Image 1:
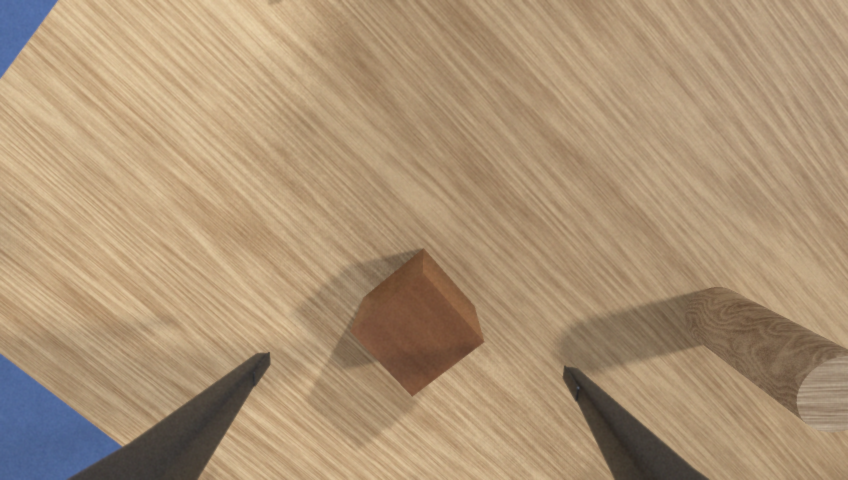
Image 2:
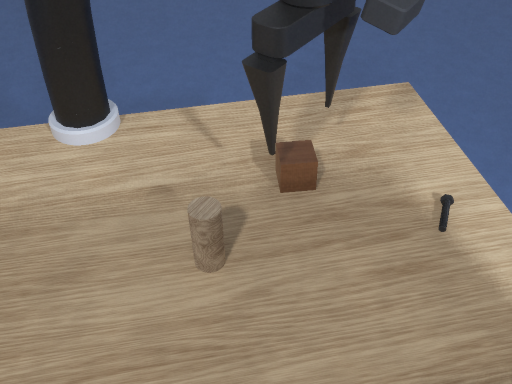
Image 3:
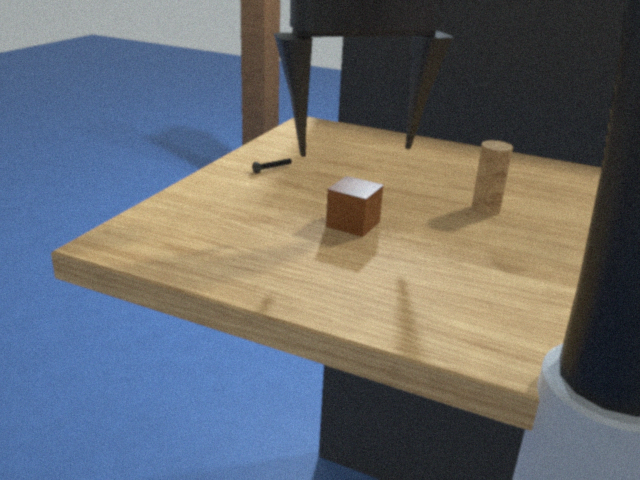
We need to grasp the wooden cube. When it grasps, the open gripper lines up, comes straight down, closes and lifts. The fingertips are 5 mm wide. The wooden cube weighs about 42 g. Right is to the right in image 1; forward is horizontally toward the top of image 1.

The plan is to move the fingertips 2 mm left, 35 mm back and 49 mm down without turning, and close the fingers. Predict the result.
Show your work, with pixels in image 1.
Open fingertips: (307, 374) and (523, 384)
Their height above the table: 26 mm
Way in: clear.
The fingers overlap it by 15 mm from their tips.
They meet a corner or a slope.
That's too steep for friction to hold.
Answer: It slips out as the fingers close.

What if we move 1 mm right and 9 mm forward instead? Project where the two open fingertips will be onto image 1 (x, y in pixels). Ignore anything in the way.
(272, 335) and (569, 349)

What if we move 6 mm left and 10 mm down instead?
(263, 345) and (540, 358)
